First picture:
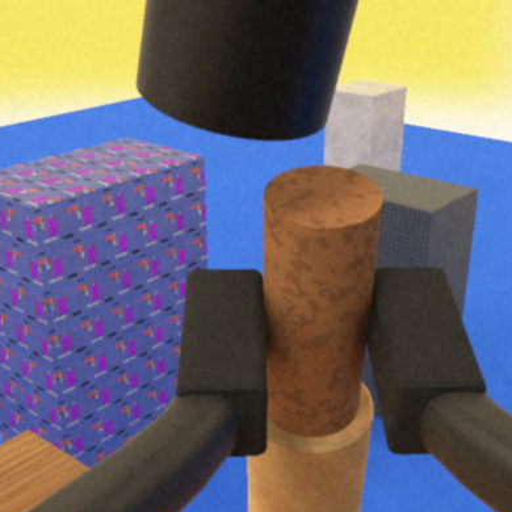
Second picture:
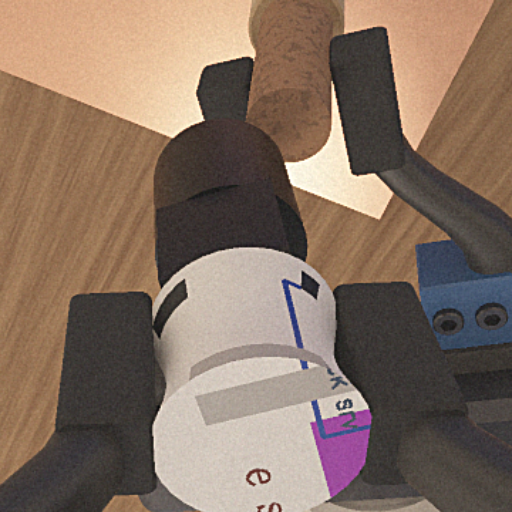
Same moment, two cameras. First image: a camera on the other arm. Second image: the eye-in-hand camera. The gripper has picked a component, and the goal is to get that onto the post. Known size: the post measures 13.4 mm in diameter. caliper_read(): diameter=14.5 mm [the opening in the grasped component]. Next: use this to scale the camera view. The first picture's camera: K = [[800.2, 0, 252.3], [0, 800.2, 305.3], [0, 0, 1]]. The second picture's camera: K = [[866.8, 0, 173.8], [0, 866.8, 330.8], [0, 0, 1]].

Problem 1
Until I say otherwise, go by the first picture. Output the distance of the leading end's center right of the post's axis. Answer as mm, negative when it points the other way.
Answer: -10
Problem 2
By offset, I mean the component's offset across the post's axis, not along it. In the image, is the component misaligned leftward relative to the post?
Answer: Yes
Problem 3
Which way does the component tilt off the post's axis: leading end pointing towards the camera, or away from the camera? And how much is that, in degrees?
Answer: Towards, 6.1 degrees
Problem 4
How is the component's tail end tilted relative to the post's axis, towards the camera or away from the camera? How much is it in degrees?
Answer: Away, 6.1 degrees
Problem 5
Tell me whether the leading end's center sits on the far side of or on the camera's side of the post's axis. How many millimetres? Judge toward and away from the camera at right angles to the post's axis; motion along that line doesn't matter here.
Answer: 0 mm
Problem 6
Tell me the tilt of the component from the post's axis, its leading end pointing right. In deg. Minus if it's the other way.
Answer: -11.2
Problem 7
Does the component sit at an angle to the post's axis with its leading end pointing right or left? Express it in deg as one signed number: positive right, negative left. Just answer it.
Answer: -11.2
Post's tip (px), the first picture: (323, 194)
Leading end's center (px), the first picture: (232, 101)
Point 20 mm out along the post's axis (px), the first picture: (333, 17)
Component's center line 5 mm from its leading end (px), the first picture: (241, 53)
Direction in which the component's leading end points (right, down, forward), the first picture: [-0.20, 0.82, 0.54]
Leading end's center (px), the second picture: (219, 180)
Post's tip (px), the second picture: (288, 126)
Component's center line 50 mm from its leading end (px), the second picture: (253, 397)
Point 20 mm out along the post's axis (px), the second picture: (282, 203)
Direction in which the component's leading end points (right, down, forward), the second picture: [-0.03, -0.60, 0.80]
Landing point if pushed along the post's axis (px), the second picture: (226, 139)
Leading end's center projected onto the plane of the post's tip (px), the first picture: (234, 195)
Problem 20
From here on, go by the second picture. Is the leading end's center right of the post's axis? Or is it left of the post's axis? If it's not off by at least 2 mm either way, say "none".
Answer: Left
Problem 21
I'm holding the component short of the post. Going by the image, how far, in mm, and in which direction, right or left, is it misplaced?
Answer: 9 mm, left
